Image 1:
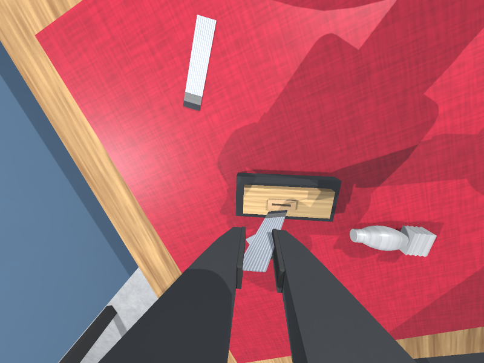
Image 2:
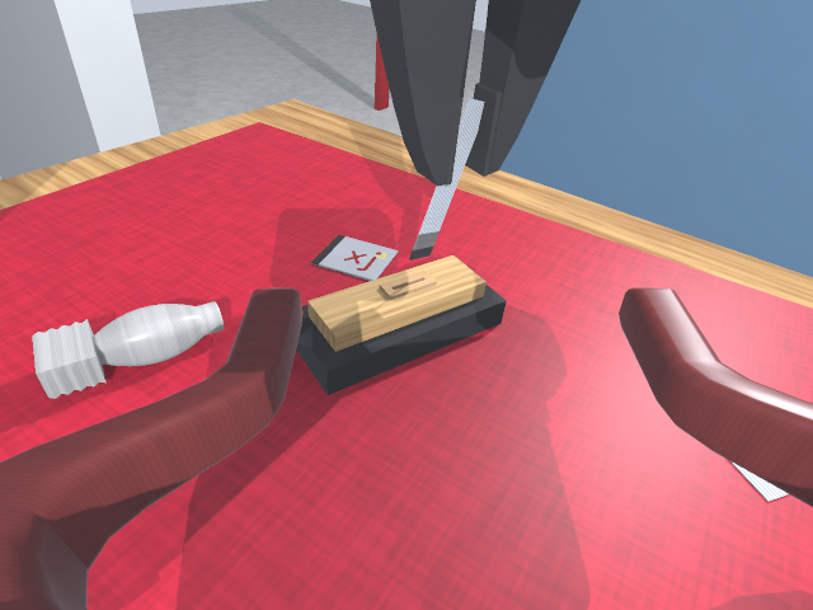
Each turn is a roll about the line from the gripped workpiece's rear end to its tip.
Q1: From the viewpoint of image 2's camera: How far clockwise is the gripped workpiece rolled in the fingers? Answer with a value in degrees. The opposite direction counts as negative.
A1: -18
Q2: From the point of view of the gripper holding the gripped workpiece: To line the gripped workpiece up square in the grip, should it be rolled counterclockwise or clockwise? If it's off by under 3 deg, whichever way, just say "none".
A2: Clockwise
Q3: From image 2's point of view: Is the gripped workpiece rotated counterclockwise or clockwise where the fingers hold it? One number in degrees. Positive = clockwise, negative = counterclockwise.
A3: -18
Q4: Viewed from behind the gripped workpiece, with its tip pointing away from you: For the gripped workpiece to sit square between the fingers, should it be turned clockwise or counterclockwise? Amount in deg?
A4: Clockwise, 18 deg
